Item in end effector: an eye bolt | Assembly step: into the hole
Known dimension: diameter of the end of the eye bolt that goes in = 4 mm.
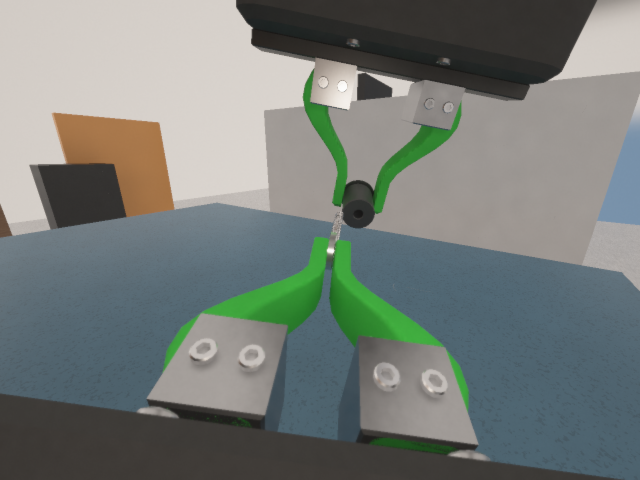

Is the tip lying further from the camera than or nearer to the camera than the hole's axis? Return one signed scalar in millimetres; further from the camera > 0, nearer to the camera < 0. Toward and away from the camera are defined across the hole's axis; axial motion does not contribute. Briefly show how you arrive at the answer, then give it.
Tip at (339, 214), hole at (358, 214)
Gap along the axis ≈ 2.2 mm
Pushed straight in, it lands at (339, 212)
Its miss has a component of 1.9 px nearer to the camera
Scale that way ≈ 1.82 px/mm
Offset = 1.9 / 1.82 = 1.0 mm
Answer: -1.0
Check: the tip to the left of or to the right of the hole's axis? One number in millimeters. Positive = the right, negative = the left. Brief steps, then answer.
Tip at (339, 214), hole at (358, 214)
Gap along the axis ≈ 2.2 mm
Pushed straight in, it lands at (339, 212)
Its miss has a component of 18.5 px to the left
Scale that way ≈ 2.02 px/mm
Offset = 18.5 / 2.02 = 9.2 mm
Answer: -9.2
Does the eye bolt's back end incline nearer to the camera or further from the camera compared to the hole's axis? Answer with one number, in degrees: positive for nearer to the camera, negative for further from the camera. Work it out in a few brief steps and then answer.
Tip at (339, 214)
30 mm back along its center line: (332, 245)
If it were straight, that would be at (336, 247)
The difference has a component of 2.3 px nearer to the camera
At about 2.14 px/mm, that's 2.3 / 2.14 = 1.1 mm
Its back end leans asin(1.1 / 30) = 2° that way, so its tip points further from the camera
Answer: 2
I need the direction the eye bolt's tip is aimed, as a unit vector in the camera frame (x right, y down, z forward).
[0.12, -0.49, 0.86]
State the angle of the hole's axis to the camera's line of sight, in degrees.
26°
